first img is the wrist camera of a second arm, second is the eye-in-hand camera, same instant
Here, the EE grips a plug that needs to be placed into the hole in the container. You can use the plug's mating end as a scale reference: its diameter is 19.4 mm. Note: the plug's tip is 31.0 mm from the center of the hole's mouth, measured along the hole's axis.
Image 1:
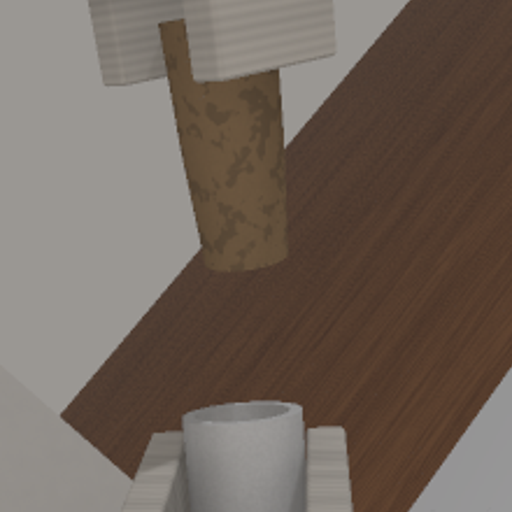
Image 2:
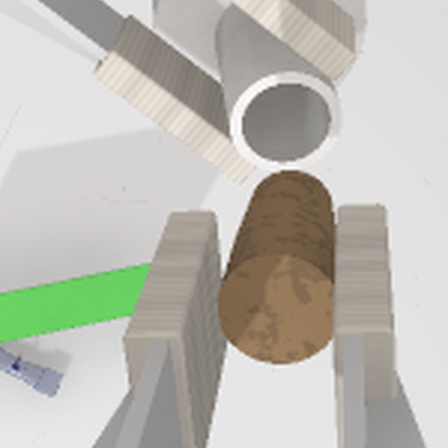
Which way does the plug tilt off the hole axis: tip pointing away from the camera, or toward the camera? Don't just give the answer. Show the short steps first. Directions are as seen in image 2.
If it were straight, the plug would be seen about 35° from end-on
It's seen about 23° from end-on
Its tail end leans 35 - 23 = 12° toward the camera, so its tip points away from the camera
So: Away
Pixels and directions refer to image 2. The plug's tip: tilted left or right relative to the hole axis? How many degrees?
Right, 8 degrees
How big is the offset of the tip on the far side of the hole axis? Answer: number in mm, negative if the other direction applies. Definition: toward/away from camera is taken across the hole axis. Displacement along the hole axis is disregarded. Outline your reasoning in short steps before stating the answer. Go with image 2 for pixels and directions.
Image 2: tip at [291, 208], hole at [286, 123]
Image 1: tip at [246, 258], hole at [242, 412]
Let g be the gap along the axis, d the offset away from image 2's camera, and s the offset to the right in image 2
s ≈ -3.3 mm
In image 2 it looks 16.6 mm out along the axis: 0.5 g + 0.86 d + 0.01 s = 16.6
In image 1 it looks 30.3 mm out along the axis: 0.98 g + 0.13 d + 0.12 s = 30.3
Solving: g = 31.2 mm, d = 1.2 mm
So: 1.2
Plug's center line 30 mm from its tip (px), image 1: [226, 96]
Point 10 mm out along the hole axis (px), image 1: [238, 364]
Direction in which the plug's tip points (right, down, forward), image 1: [0.14, 0.87, 0.47]
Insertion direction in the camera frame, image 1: [0.08, 0.97, 0.23]
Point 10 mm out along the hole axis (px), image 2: [292, 146]
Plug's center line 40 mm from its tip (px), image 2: [279, 301]
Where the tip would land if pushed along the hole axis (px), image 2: [272, 131]
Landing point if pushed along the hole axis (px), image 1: [257, 412]
